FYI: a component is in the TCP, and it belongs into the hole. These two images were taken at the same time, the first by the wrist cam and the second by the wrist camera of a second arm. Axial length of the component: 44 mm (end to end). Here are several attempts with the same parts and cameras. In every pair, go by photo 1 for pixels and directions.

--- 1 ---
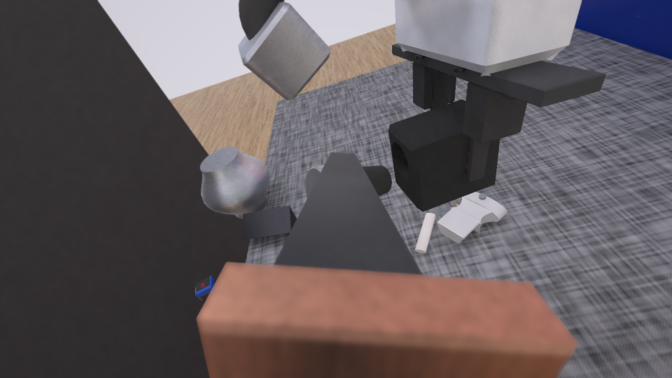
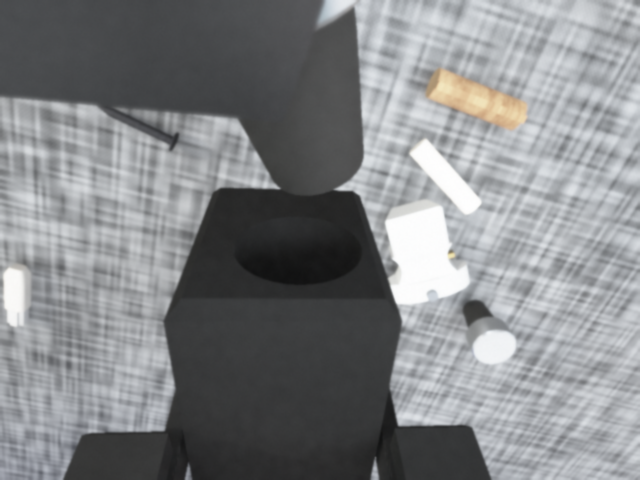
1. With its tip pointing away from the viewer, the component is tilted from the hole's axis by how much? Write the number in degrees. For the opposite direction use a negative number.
26

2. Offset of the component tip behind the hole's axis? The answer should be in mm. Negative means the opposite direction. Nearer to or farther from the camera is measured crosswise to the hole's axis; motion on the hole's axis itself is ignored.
8.7
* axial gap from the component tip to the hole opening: 11.6 mm

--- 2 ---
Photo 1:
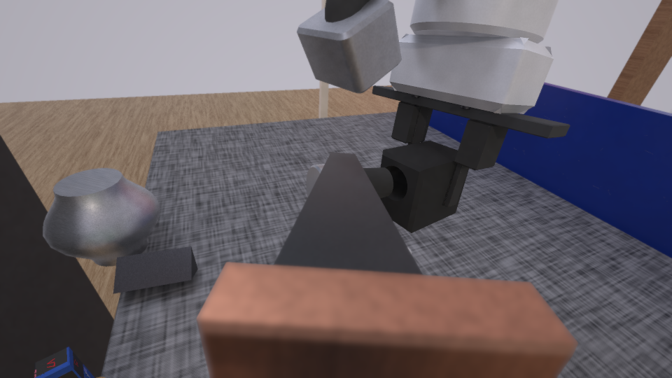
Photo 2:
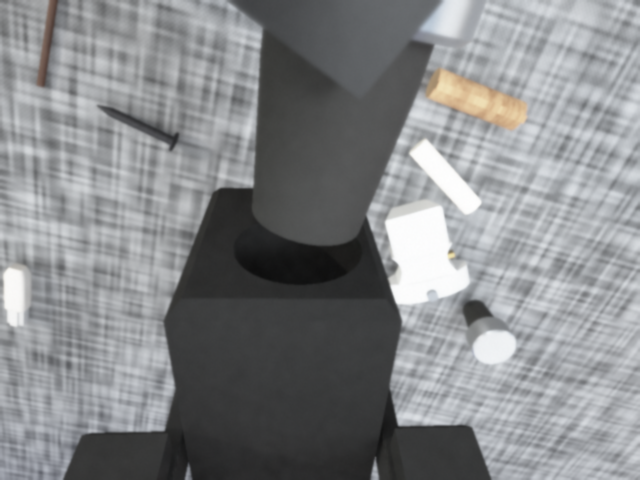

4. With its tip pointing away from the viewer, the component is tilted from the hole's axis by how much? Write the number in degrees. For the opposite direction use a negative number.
-7
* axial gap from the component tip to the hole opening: 7.0 mm

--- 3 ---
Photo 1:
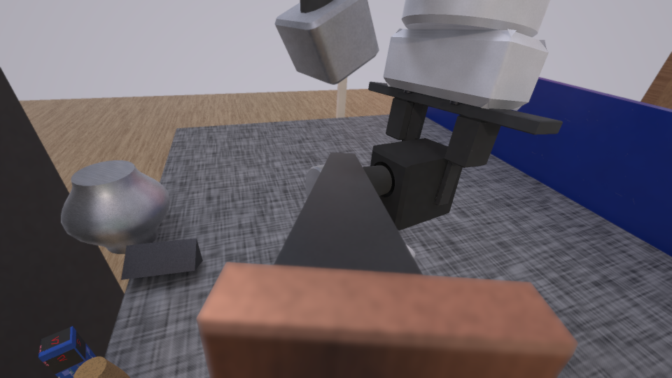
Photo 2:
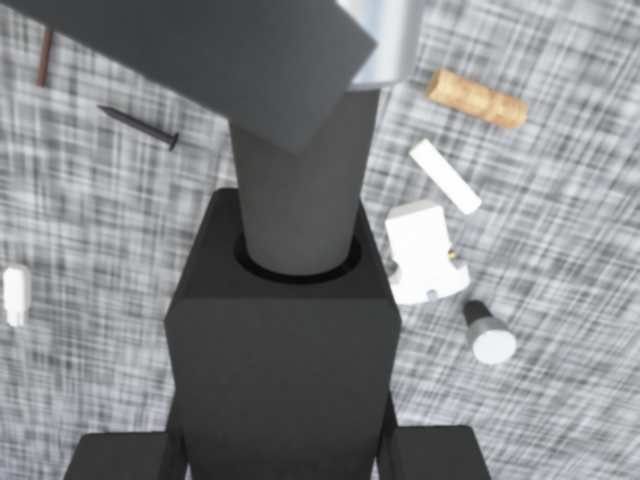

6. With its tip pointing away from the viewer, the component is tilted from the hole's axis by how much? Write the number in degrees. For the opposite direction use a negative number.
0

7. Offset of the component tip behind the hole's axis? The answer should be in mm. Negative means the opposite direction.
0.0
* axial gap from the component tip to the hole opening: 0.1 mm

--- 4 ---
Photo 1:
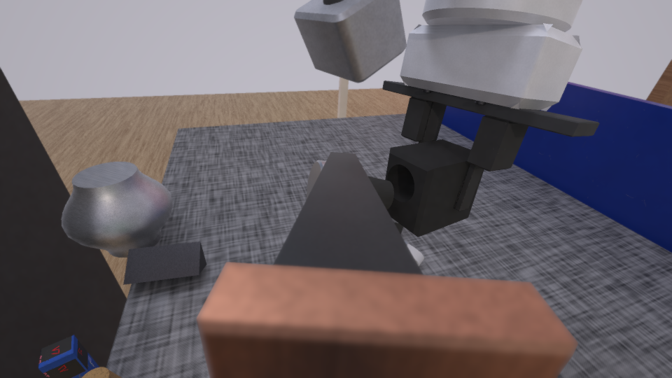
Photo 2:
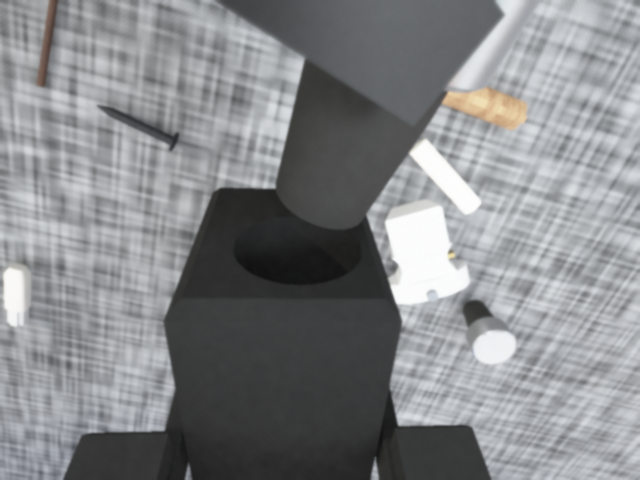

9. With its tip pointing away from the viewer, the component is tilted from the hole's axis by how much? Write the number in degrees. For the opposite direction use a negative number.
-8

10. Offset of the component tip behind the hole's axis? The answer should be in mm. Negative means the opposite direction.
8.2
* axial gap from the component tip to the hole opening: 5.4 mm
